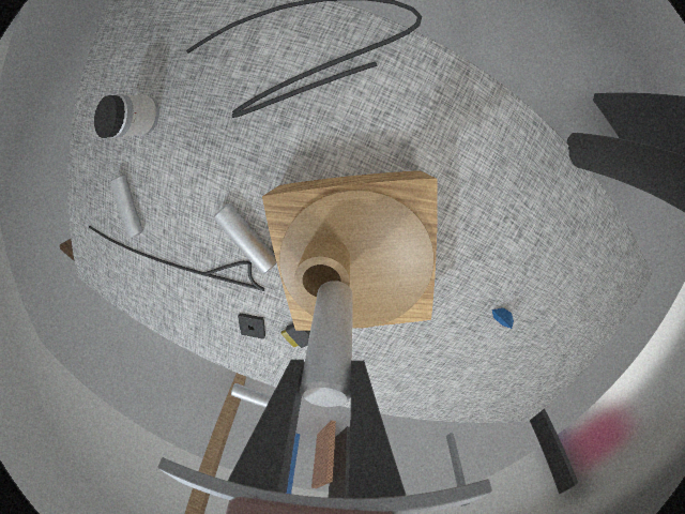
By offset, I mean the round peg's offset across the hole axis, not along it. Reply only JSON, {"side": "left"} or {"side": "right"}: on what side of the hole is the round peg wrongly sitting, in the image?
{"side": "right"}
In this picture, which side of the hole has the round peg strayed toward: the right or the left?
It has strayed toward the right.
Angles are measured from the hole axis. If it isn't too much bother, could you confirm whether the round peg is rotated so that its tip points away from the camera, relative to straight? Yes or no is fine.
No
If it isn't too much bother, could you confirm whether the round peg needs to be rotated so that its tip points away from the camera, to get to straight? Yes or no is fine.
Yes
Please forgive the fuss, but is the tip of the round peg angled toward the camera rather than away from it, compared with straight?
Yes
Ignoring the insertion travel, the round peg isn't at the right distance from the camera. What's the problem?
It's too far from the camera.
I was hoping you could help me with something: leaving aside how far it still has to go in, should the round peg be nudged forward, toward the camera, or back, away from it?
forward
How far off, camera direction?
7.0 mm too far from the camera.
